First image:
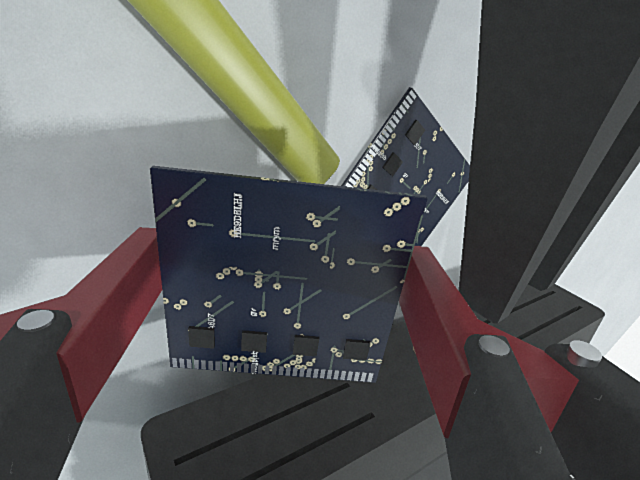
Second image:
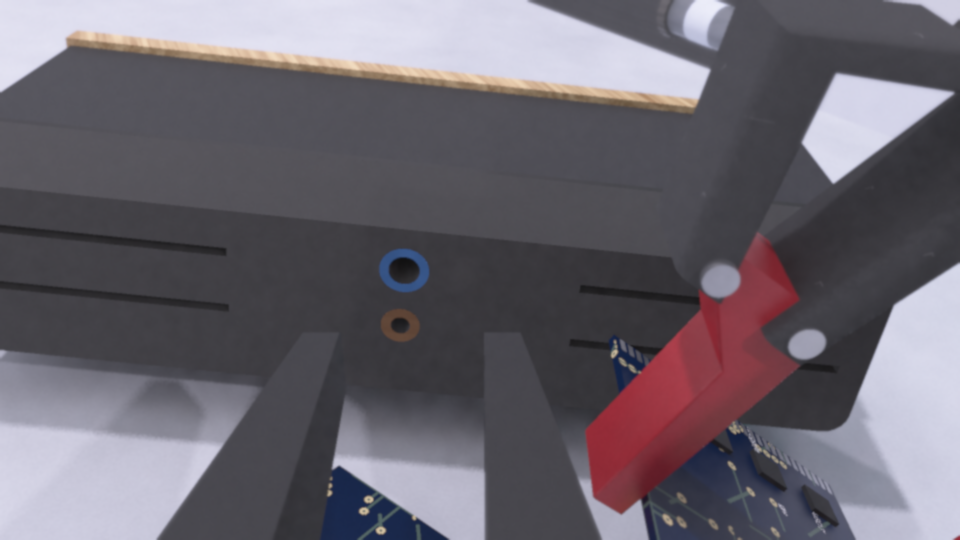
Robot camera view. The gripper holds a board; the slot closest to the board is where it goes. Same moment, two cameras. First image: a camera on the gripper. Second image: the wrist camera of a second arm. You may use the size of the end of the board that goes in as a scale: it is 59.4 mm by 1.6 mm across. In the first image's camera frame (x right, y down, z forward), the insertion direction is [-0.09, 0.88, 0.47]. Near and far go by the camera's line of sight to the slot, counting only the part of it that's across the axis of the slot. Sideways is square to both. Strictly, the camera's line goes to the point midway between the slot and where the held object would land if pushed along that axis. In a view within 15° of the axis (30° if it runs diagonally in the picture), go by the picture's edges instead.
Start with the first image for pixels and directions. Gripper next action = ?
Tilt the board's back end 2° away from the camera, pivoting on its leading end. Twist it 31° counterclockwise, as seen from its back end. Then push it straight in.
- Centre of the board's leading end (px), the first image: (275, 373)
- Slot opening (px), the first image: (272, 418)
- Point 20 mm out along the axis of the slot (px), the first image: (274, 373)
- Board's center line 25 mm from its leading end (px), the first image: (281, 307)
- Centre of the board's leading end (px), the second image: (723, 414)
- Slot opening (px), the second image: (704, 356)
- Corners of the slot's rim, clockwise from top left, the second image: (572, 339), (837, 365), (834, 373), (571, 346)
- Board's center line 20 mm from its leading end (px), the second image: (748, 482)
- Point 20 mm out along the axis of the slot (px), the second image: (724, 414)
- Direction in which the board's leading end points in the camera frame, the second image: [0.02, -0.46, 0.89]
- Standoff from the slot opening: 2.0 cm
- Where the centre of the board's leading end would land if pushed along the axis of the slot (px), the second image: (704, 356)
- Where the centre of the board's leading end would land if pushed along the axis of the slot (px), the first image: (272, 418)
